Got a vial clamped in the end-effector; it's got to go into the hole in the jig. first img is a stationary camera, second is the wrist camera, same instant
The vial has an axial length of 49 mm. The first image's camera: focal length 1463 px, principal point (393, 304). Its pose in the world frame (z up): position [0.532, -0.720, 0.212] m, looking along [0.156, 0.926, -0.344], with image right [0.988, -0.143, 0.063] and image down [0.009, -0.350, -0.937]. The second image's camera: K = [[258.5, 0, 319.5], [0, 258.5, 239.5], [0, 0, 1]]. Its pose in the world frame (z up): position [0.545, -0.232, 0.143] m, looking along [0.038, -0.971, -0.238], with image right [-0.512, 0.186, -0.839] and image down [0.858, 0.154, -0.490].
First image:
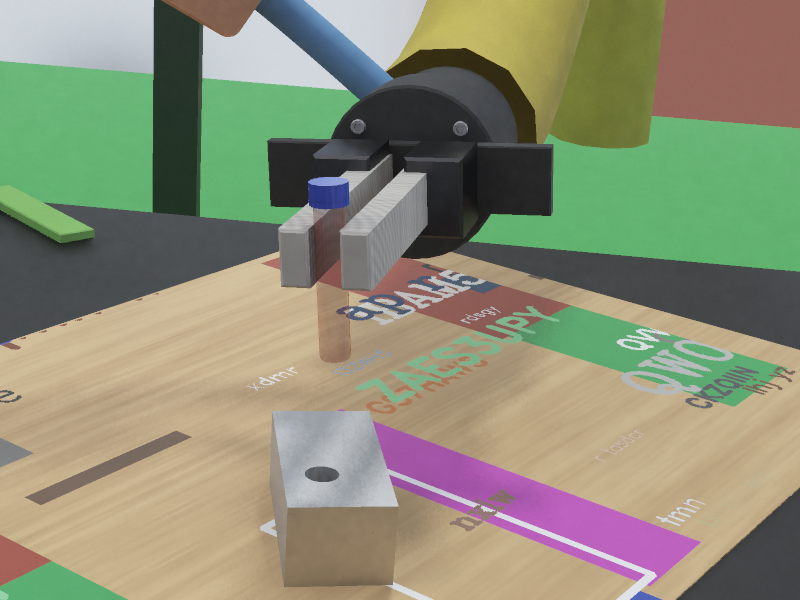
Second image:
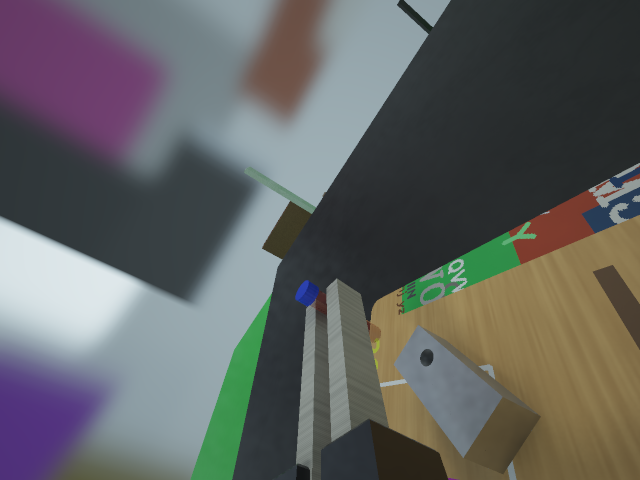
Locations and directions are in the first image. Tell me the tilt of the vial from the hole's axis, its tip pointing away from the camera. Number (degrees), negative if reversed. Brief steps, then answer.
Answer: Tip at (335, 357)
30 mm back along its center line: (331, 252)
If it were straight, that would be at (340, 253)
The difference has a component of 1.5 px farther from the camera
At about 1.18 px/mm, that's 1.5 / 1.18 = 1.3 mm
Its tail end leans asin(1.3 / 30) = 2° that way, so its tip points closer to the camera
Final answer: -2
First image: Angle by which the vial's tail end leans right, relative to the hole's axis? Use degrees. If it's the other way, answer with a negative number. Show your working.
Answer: Tip at (335, 357)
30 mm back along its center line: (331, 252)
If it were straight, that would be at (340, 253)
The difference has a component of 9.9 px left
At about 3.76 px/mm, that's 9.9 / 3.76 = 2.6 mm
Its tail end leans asin(2.6 / 30) = 5° that way, so its tip points right
Final answer: -5
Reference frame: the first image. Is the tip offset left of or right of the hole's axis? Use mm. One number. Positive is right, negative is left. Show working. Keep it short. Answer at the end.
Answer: Tip at (335, 357), hole at (322, 474)
Gap along the axis ≈ 35.4 mm
Pushed straight in, it lands at (329, 474)
Its miss has a component of 7.0 px right
Scale that way ≈ 3.56 px/mm
Offset = 7.0 / 3.56 = 2.0 mm
Final answer: 2.0
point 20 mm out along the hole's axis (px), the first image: (325, 409)
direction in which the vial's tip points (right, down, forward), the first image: [0.03, 0.95, 0.31]
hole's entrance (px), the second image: (426, 357)
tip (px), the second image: (375, 335)
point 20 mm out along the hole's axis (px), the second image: (399, 343)
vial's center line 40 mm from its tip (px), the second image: (317, 299)
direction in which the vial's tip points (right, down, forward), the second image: [0.78, 0.55, 0.29]
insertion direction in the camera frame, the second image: [0.84, 0.49, 0.24]
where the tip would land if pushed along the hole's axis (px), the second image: (424, 360)
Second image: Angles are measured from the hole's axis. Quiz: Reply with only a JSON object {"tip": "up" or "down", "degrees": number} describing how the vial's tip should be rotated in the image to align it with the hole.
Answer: {"tip": "up", "degrees": 4}
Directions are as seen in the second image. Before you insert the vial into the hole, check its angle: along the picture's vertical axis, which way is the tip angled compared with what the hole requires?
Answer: Down
